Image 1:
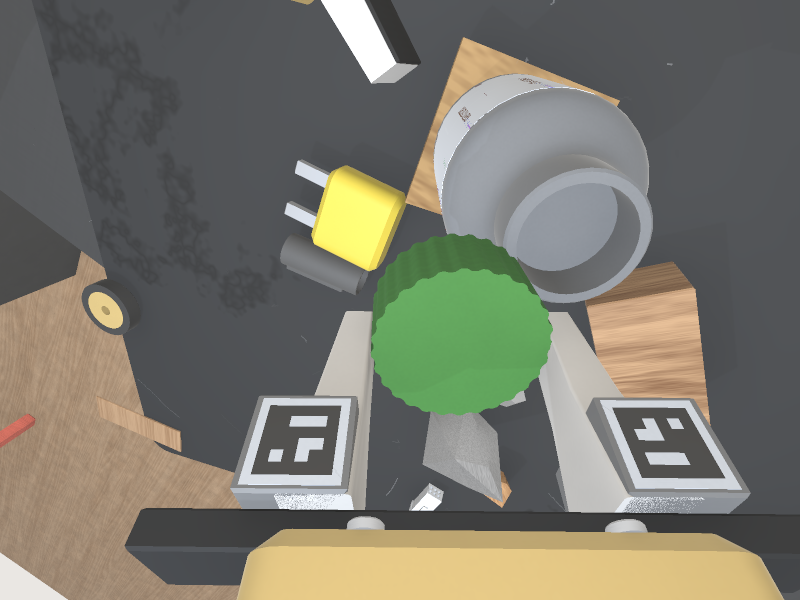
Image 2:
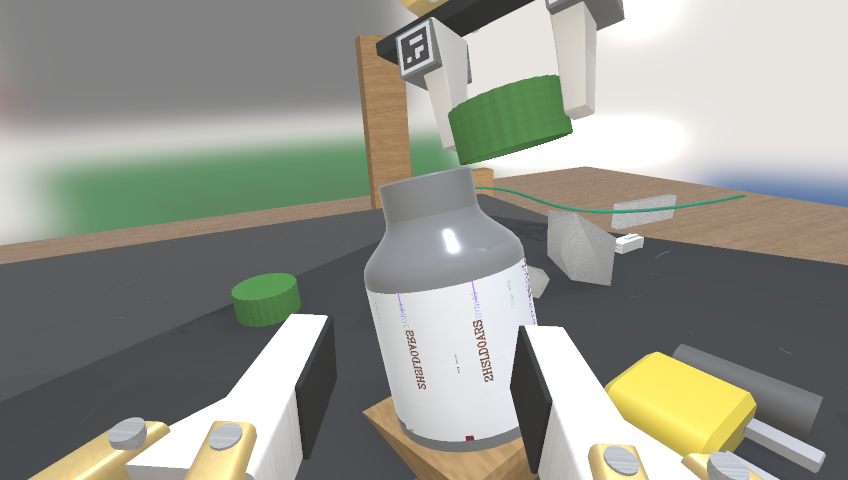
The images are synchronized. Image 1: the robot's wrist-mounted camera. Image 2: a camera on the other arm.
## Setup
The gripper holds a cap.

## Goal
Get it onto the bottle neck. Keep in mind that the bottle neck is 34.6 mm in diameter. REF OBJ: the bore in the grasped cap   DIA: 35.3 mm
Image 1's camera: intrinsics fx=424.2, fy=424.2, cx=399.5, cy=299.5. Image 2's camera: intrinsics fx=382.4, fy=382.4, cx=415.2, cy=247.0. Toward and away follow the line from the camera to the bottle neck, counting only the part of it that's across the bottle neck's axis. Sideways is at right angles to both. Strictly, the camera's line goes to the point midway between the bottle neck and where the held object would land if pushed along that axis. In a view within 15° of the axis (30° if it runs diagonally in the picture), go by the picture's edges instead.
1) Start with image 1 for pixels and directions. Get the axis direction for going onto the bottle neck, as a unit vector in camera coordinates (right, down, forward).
[0.02, -0.52, 0.85]

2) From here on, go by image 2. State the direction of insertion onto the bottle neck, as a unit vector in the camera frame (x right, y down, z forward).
[0.21, 0.97, 0.13]

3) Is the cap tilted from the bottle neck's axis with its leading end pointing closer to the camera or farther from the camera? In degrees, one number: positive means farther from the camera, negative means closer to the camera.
0

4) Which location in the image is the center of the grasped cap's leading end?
(514, 149)

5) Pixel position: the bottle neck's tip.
(423, 177)

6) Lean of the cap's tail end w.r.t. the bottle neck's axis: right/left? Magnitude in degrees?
Left, 3 deg

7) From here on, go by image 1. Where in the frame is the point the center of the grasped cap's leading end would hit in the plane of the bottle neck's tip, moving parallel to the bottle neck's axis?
(450, 301)

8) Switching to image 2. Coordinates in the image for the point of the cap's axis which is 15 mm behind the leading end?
(504, 107)

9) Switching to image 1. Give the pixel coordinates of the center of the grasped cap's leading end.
(450, 306)

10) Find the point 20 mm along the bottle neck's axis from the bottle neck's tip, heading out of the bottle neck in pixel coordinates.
(611, 284)

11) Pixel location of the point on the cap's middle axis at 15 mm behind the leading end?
(459, 341)

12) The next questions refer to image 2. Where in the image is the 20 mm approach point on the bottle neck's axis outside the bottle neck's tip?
(412, 122)

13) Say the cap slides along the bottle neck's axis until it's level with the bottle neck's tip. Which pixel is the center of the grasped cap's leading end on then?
(515, 156)

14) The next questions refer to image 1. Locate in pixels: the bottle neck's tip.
(577, 242)

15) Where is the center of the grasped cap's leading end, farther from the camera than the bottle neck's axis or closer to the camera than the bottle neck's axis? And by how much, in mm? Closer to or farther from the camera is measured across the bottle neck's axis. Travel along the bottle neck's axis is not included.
Farther, 1.7 mm

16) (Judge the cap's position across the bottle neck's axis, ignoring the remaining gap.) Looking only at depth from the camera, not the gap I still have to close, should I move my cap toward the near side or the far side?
Toward the near side.
